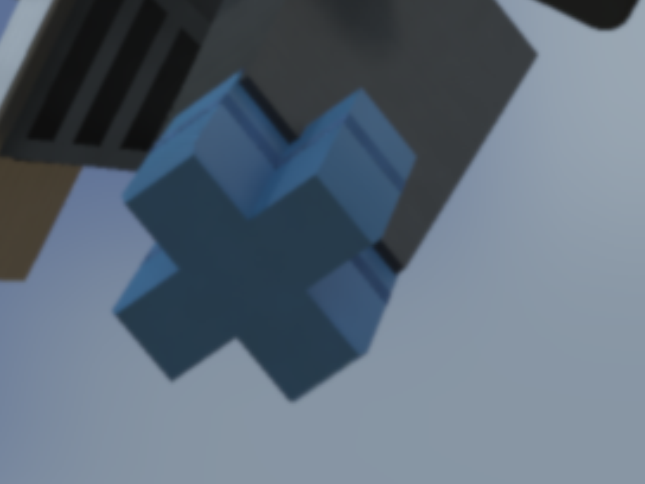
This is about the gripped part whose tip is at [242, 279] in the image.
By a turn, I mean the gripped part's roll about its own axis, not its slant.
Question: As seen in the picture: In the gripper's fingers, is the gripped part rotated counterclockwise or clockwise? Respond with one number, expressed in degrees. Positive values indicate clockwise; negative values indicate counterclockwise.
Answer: 25
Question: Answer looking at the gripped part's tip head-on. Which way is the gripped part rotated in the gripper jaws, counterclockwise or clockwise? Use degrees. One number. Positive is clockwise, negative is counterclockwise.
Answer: 25
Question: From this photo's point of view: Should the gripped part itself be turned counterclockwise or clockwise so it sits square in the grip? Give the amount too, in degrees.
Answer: Counterclockwise, 25 deg
